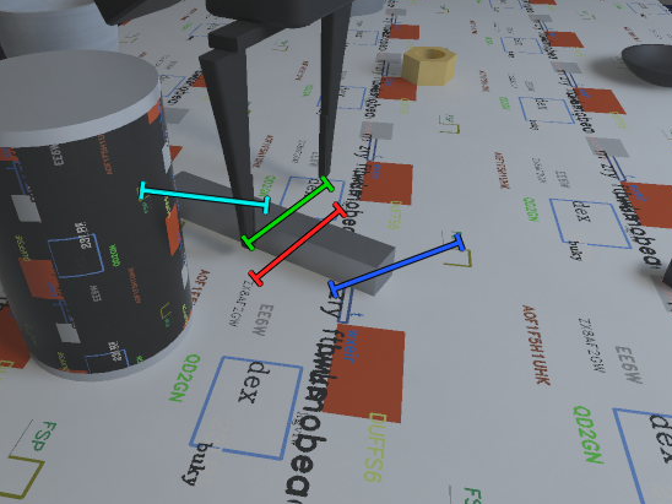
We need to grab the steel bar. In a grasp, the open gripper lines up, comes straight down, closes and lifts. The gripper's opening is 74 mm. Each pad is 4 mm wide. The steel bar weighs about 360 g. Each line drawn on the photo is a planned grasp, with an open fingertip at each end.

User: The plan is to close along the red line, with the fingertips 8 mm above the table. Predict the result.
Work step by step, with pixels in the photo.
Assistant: Open fingertips: (255, 278) and (339, 209)
Way in: clear.
The fingers overlap it by 9 mm from their tips.
Width at the pads: 19 mm
Once gripped, the pads press on it head-on.
Weight: about 360 g
Center of mass: (268, 227), 21 mm horizontally from the middle of where it's gripped
The pads can hold that.
Answer: It's held firmly, and lifts cleanly.
